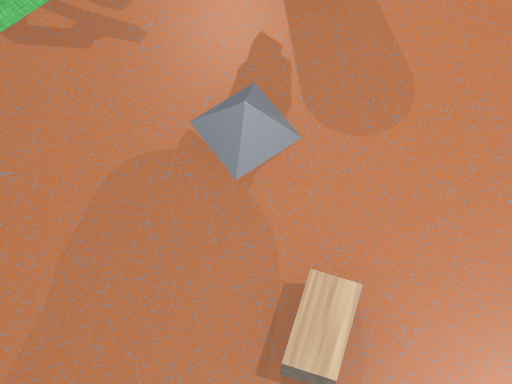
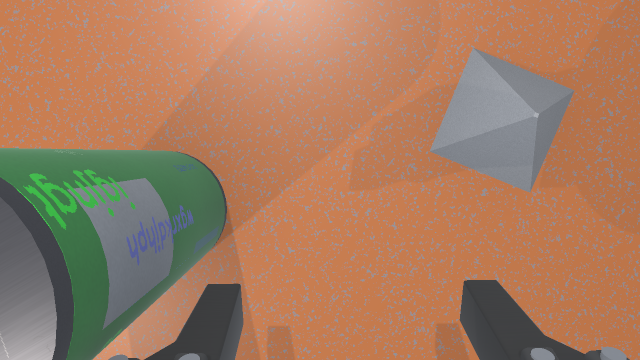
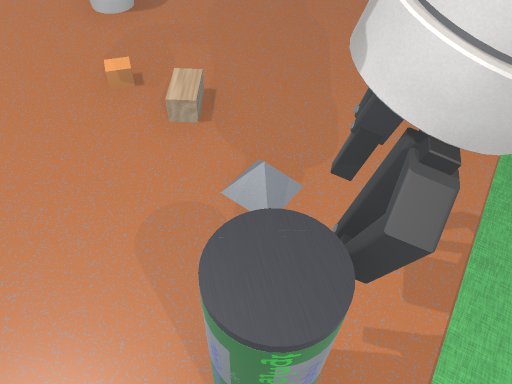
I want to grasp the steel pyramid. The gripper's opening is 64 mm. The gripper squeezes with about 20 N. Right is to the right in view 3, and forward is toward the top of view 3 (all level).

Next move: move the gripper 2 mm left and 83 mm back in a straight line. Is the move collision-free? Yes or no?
No
